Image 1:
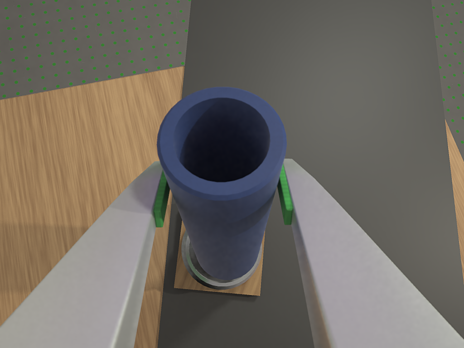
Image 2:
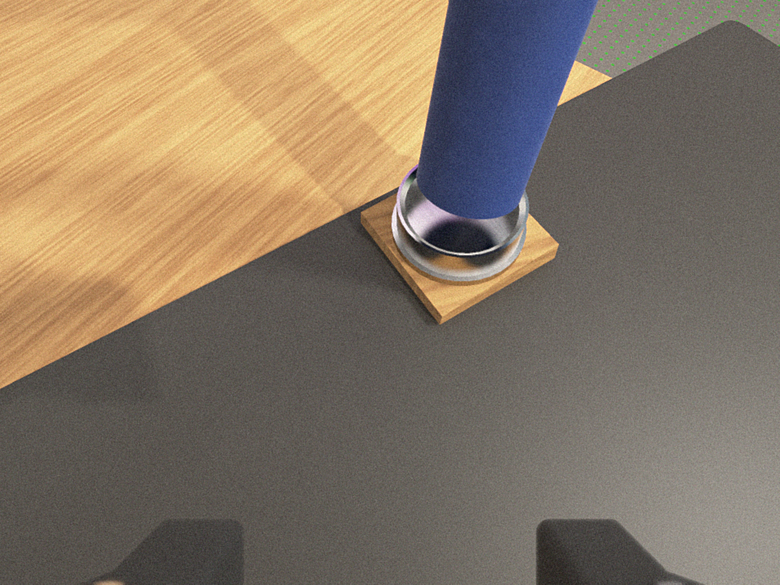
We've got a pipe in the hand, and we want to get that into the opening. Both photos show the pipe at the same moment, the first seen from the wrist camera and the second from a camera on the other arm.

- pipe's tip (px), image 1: (227, 247)
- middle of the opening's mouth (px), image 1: (223, 247)
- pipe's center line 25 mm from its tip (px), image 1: (226, 236)
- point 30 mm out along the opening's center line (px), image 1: (226, 247)
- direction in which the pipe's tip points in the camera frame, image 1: [0.00, 0.41, 0.91]
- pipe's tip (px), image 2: (469, 182)
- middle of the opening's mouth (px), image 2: (462, 201)
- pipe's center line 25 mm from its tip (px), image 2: (486, 121)
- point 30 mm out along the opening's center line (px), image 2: (472, 146)
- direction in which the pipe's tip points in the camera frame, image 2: [-0.11, 0.64, 0.76]
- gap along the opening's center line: 1.28 cm
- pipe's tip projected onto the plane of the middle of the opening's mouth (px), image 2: (465, 204)
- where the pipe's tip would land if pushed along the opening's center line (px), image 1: (225, 247)
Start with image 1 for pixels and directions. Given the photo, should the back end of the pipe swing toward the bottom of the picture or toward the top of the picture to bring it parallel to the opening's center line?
down
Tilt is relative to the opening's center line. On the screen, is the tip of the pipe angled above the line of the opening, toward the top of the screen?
No
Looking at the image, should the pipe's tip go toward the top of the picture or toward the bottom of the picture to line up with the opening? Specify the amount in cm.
up, 0.01 cm
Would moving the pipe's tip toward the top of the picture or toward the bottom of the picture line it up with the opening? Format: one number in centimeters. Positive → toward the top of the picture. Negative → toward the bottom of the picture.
0.01
